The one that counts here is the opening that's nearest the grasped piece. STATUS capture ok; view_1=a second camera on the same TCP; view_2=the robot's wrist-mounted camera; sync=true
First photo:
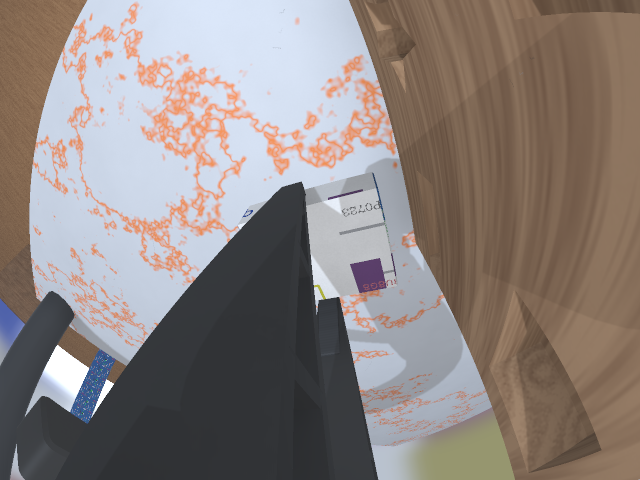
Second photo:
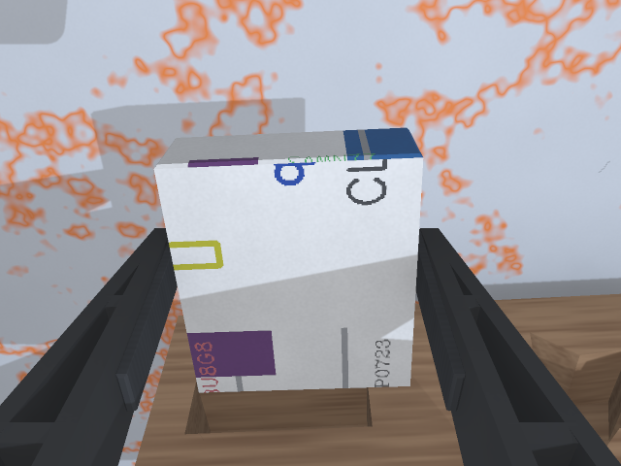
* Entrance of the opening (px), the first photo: (431, 226)
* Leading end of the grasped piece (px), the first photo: (387, 231)
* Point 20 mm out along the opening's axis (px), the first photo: (392, 238)
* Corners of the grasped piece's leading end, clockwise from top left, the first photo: (373, 173), (378, 188), (393, 262), (397, 283)
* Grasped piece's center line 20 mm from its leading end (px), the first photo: (343, 241)
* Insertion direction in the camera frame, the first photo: [0.94, -0.29, -0.17]
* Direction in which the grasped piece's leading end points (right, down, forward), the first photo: [0.95, -0.21, -0.25]
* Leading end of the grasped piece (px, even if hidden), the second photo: (304, 366)
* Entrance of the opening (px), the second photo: (279, 402)
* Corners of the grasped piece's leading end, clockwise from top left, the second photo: (213, 349), (397, 343), (406, 386), (202, 392)
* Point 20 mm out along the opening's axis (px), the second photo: (272, 355)
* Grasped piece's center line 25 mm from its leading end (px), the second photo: (298, 284)
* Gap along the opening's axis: 22.4 mm
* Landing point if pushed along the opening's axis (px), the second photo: (310, 421)
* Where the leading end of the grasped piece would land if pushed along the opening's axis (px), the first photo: (434, 217)

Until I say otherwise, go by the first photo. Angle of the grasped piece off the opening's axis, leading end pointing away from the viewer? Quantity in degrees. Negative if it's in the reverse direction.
-5

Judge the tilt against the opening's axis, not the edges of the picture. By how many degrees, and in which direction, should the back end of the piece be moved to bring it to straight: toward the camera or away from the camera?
5°, toward the camera

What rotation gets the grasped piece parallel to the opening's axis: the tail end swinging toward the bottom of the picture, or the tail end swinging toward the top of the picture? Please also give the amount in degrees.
5° down

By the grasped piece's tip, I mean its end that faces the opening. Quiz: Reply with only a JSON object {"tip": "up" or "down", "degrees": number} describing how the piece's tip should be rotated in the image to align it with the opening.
{"tip": "up", "degrees": 5}

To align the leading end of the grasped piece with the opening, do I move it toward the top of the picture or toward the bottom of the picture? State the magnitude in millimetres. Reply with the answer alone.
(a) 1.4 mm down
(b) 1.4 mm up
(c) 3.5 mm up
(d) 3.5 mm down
d

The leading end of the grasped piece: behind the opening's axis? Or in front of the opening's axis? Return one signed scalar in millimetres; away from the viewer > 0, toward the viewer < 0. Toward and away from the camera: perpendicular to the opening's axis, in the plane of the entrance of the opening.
-10.5

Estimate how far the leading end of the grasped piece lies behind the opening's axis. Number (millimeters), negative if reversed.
-10.5
